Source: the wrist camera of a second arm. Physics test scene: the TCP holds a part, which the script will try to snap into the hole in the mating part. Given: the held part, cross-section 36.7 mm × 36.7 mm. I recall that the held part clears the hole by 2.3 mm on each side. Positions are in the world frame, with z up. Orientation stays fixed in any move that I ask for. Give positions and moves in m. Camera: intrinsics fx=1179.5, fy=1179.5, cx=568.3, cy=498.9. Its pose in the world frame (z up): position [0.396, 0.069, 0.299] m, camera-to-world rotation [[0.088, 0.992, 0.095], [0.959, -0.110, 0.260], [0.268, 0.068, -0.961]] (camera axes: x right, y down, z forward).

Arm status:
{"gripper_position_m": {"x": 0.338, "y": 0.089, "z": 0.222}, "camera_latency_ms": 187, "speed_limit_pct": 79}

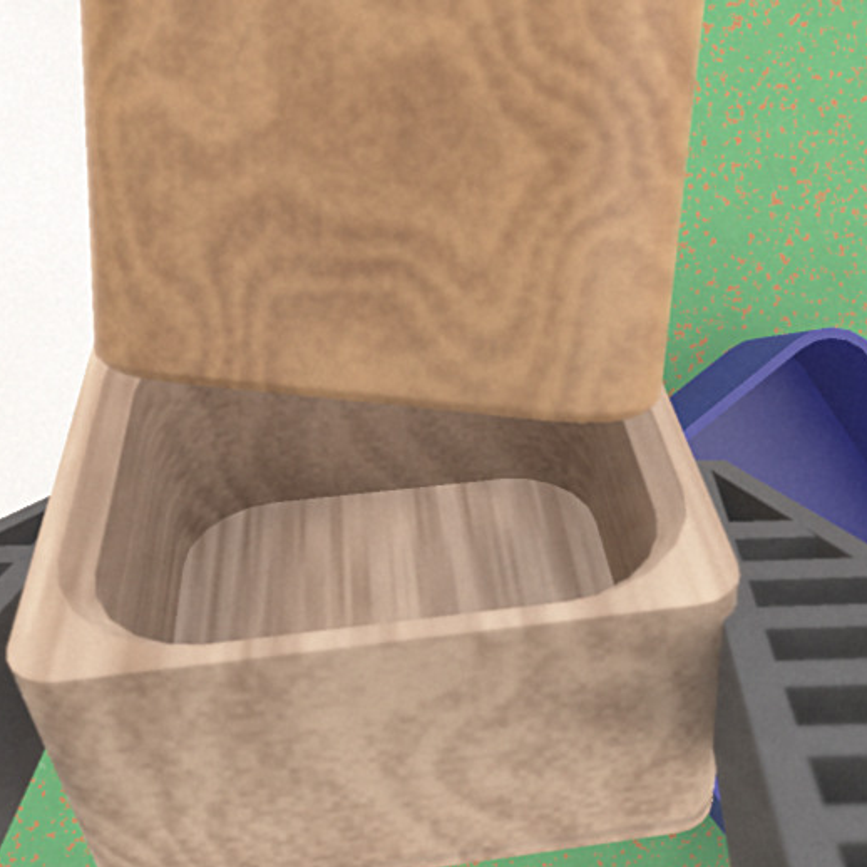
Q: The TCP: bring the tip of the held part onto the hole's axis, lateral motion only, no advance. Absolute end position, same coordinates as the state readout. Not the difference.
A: {"x": 0.336, "y": 0.086, "z": 0.219}
